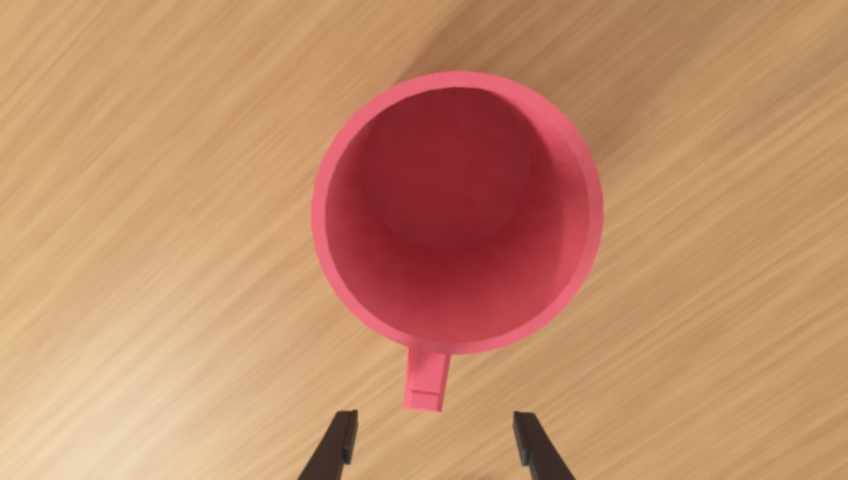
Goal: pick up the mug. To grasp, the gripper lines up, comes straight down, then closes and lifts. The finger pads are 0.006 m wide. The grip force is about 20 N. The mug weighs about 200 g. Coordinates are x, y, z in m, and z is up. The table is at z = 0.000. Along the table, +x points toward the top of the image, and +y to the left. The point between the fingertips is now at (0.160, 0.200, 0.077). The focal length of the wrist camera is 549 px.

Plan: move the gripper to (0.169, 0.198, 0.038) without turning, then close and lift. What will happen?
It's held firmly, and lifts cleanly.

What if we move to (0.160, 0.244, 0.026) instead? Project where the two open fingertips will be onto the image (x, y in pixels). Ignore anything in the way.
(261, 338) and (380, 339)
